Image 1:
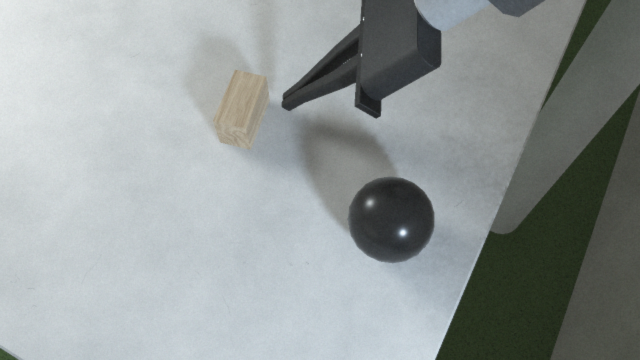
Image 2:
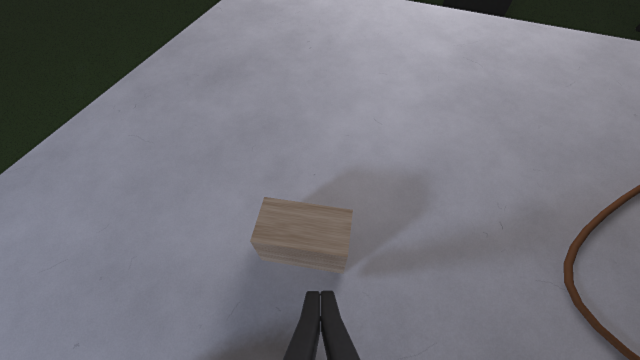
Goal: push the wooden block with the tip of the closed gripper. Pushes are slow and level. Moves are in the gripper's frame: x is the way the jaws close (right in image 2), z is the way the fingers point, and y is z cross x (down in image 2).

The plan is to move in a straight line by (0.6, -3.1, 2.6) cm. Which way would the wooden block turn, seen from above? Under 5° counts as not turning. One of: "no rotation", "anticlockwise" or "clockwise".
anticlockwise
